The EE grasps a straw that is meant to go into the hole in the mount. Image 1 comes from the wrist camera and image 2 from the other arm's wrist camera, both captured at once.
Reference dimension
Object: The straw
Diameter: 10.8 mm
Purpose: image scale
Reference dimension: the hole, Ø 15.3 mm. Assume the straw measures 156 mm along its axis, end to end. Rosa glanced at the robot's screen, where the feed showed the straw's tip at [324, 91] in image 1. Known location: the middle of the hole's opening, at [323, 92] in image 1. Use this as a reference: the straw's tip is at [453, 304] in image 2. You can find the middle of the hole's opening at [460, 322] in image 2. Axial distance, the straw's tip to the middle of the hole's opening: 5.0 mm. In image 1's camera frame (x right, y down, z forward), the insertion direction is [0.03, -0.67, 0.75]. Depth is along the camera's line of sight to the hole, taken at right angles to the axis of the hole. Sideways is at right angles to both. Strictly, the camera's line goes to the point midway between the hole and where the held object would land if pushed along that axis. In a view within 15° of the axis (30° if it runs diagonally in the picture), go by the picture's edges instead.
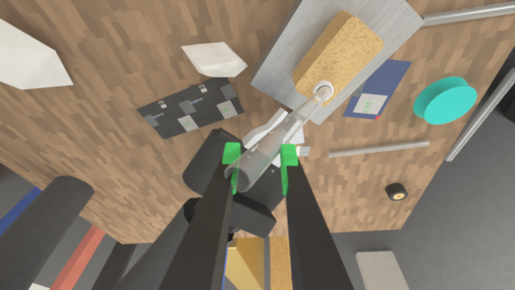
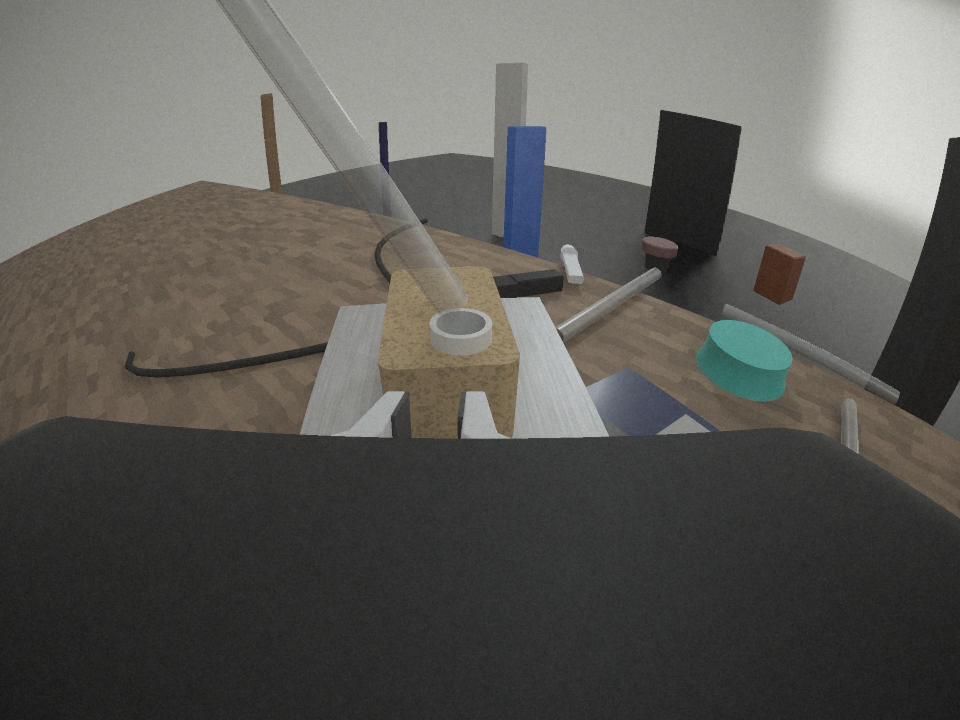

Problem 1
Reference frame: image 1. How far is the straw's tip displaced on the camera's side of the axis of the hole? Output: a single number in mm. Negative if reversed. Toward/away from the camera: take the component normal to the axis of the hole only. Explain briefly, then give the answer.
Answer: Image 1: tip at [324, 91], hole at [323, 92]
Image 2: tip at [453, 304], hole at [460, 322]
Let g be the gap along the axis, d the offset away from image 1's camera, and s the offset to the right in image 1
s ≈ 1.2 mm
In image 1 it looks 0.1 mm out along the axis: 0.52 g + 0.86 d = 0.1
In image 2 it looks 5.4 mm out along the axis: 0.88 g - 0.17 d + 0.45 s = 5.4
Solving: g = 5.0 mm, d = -2.9 mm
Final answer: 2.9
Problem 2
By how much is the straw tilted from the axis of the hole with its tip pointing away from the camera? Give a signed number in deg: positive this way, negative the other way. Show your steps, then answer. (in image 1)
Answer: Tip at [324, 91]
50 mm back along its center line: [312, 104]
If it were straight, that would be at [339, 121]
The difference has a component of 22.4 px toward the camera
At about 1.05 px/mm, that's 22.4 / 1.05 = 21.3 mm
Its rear end leans asin(21.3 / 50) = 25° that way, so its tip points away from the camera
Final answer: 25
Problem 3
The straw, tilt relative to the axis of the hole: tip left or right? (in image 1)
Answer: right
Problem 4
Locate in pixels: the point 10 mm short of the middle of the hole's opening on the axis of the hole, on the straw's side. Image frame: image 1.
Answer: [325, 97]
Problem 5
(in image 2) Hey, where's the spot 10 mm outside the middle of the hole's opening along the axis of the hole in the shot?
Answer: [460, 293]
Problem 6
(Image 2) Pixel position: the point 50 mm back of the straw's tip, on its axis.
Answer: [359, 167]
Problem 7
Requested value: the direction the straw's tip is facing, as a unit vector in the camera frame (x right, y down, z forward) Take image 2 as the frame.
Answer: [0.47, 0.66, 0.58]
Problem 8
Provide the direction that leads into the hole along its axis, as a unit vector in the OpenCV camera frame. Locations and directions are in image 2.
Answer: [-0.02, 0.82, 0.58]
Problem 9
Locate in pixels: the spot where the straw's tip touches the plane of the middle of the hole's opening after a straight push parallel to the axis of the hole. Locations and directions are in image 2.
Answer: [453, 319]
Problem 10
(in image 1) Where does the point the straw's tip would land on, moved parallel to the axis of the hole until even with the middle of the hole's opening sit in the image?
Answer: [323, 89]
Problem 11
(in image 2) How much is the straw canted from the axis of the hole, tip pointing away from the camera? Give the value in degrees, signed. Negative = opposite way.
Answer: 5
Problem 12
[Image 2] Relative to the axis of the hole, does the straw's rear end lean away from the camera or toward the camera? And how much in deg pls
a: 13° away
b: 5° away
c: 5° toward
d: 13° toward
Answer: c
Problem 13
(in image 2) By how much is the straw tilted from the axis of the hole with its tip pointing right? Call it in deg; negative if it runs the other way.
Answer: 29
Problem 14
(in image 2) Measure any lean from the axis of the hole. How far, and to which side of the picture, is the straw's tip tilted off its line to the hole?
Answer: 29° to the right
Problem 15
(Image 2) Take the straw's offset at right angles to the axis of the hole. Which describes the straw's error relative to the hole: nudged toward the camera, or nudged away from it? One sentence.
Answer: It's nudged away from the camera.
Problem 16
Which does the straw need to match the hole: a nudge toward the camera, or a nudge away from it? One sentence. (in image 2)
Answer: It needs a nudge toward the camera.
